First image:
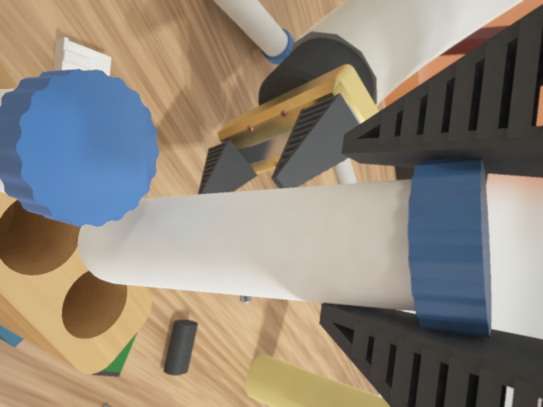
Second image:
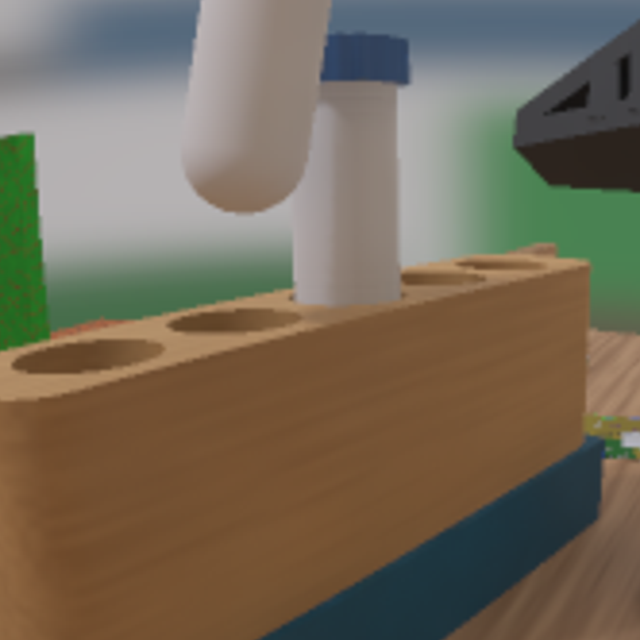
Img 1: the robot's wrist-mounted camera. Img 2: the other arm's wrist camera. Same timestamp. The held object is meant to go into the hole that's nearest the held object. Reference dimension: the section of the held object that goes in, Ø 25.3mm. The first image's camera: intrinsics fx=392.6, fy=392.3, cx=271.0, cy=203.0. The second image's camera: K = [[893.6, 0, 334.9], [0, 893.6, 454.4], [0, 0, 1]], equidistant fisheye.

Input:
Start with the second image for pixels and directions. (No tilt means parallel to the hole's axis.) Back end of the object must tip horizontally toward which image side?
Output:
Left

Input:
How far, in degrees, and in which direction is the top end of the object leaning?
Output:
10° to the right

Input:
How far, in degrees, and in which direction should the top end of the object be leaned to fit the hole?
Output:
10° to the left

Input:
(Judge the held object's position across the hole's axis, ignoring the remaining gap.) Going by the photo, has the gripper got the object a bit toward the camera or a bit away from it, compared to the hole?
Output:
A bit toward the camera, 5.0 mm.

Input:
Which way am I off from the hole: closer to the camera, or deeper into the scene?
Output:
Closer to the camera.

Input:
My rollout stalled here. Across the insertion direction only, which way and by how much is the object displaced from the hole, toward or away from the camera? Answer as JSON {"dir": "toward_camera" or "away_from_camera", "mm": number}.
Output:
{"dir": "toward_camera", "mm": 5.0}

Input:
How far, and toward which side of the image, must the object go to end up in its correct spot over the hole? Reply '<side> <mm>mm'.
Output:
left 1.4mm

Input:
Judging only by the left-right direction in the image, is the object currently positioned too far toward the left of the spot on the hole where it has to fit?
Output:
No

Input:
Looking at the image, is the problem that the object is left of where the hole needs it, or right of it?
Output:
It's right of it.
